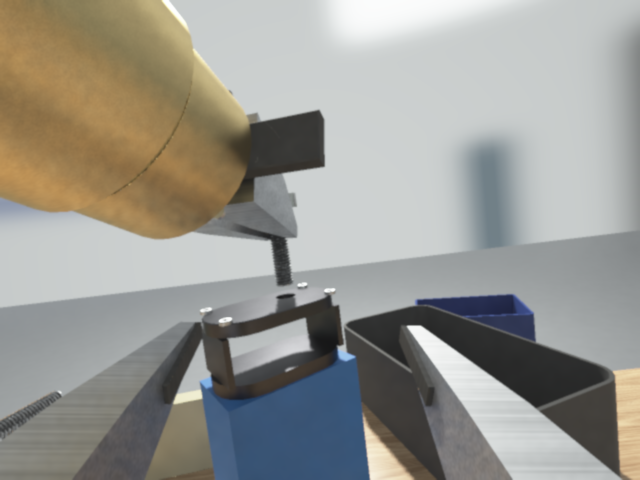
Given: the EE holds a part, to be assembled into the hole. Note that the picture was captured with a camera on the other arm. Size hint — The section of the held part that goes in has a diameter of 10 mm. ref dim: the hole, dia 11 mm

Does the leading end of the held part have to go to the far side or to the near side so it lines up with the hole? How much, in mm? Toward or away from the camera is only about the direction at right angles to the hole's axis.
Hard to tell from this view: probably between 3.0 mm to the near side and 8.0 mm to the far side. I'd look again from closer, or from another side.
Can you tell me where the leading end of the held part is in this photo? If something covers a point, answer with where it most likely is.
(284, 284)
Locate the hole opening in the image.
(285, 296)
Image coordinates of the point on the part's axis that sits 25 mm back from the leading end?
(278, 238)
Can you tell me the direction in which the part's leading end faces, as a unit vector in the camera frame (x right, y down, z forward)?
[0.12, 0.99, 0.09]
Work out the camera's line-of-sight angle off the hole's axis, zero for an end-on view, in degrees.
77 degrees
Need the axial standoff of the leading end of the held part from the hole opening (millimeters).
6.4 mm
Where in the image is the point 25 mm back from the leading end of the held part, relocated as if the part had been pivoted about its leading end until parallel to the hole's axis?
(278, 238)
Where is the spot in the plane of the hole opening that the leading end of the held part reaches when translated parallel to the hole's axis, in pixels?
(286, 295)
